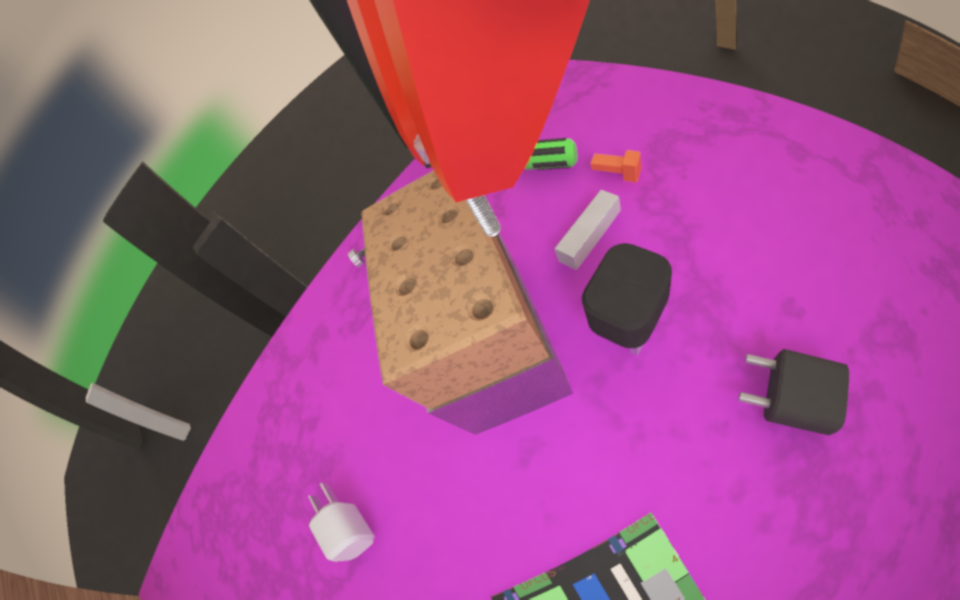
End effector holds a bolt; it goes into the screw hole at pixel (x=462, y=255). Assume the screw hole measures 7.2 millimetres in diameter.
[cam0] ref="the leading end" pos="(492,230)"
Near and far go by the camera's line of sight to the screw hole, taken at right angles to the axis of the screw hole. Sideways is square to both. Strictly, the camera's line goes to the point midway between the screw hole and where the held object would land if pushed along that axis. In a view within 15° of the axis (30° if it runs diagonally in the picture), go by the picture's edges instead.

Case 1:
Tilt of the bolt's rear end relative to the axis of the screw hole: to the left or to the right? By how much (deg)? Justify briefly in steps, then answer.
Leading end at (492,230)
10 mm back along its center line: (482,210)
If it were straight, that would be at (482,210)
The difference has a component of 0.0 px to the left
At about 3.13 px/mm, that's 0.0 / 3.13 = 0.0 mm
Its rear end leans asin(0.0 / 10) = 0° that way
Answer: 0 degrees
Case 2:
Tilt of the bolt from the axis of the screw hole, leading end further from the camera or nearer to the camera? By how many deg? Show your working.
If it were straight, the bolt would be seen about 45° from end-on
It's seen about 45° from end-on
Its rear end leans 45 - 45 = 0°
Answer: 0 degrees
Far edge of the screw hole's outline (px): (458,248)
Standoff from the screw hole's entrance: 6.4 mm
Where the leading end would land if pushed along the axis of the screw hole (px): (499,241)
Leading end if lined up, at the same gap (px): (455,244)
